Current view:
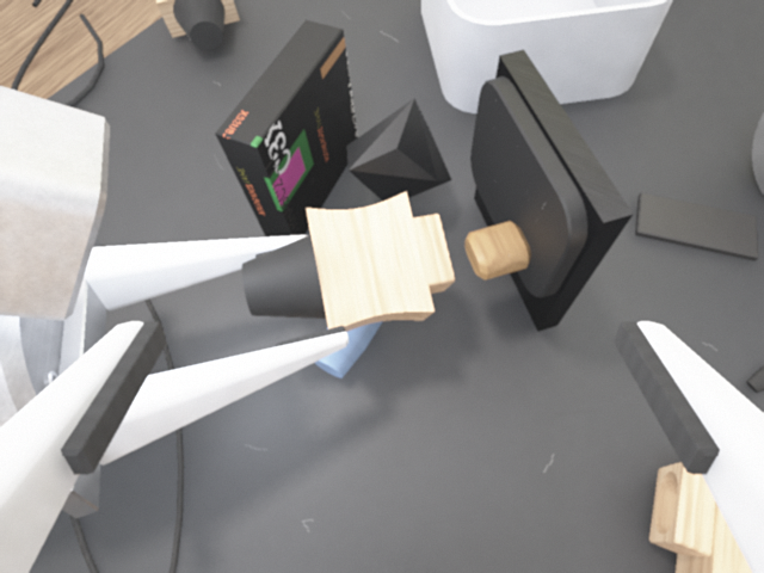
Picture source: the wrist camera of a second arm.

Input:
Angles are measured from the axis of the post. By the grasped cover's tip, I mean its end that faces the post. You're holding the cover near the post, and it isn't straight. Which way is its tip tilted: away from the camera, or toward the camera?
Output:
away
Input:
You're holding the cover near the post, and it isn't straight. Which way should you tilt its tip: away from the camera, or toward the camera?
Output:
toward
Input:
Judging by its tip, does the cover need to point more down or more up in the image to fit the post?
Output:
up
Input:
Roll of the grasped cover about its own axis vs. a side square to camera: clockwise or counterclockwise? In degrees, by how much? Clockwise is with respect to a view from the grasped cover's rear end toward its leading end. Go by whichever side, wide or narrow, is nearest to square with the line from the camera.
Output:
13° counterclockwise
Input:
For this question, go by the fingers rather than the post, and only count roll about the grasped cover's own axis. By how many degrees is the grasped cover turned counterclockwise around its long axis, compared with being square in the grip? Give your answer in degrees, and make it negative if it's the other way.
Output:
-29
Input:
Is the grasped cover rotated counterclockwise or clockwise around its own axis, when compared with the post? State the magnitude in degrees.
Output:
17° clockwise
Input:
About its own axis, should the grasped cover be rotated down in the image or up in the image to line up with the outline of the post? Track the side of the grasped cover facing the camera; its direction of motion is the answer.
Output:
up
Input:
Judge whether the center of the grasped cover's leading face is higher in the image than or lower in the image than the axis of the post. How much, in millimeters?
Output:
4.3 mm higher
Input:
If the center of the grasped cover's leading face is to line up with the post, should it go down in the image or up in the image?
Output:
down
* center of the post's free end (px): (472, 257)
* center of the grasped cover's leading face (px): (441, 253)
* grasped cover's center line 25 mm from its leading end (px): (372, 266)
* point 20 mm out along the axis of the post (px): (418, 273)
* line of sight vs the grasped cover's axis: 75°
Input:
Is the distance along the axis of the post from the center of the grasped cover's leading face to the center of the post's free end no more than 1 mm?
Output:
no
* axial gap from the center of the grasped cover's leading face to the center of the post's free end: 9.8 mm
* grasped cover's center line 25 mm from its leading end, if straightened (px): (373, 272)
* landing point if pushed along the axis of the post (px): (467, 246)
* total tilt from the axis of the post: 6°
